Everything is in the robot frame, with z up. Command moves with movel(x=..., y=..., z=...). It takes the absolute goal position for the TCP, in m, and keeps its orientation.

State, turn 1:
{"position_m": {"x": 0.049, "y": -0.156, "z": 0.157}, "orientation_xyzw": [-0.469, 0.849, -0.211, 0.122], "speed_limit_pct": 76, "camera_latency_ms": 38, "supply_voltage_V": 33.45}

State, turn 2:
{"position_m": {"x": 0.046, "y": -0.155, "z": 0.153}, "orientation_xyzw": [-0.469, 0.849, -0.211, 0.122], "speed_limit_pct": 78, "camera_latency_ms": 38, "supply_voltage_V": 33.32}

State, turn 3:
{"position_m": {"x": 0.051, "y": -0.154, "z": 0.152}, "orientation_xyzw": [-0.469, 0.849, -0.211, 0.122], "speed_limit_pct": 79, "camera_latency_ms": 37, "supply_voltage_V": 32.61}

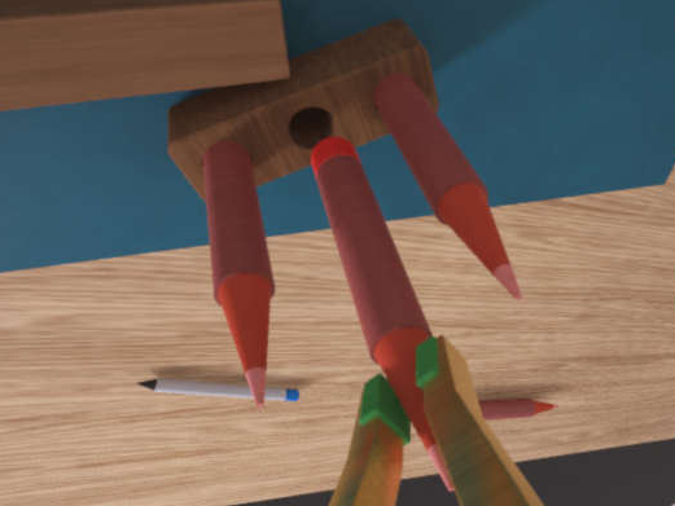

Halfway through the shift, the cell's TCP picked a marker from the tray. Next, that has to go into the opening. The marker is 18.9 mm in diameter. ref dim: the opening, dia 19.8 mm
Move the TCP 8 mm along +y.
movel(x=0.051, y=-0.146, z=0.152)
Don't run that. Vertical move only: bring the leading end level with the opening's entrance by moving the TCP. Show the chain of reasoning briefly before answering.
Now at {"x": 0.051, "y": -0.154, "z": 0.152}
Move by {"x": 0.000, "y": 0.000, "z": -0.013}
x: 0.051 + 0.000 = 0.051
y: -0.154 + 0.000 = -0.154
z: 0.152 - 0.013 = 0.139
So: movel(x=0.051, y=-0.154, z=0.139)
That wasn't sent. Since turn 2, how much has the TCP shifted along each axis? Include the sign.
{"x": 0.005, "y": 0.001, "z": -0.001}
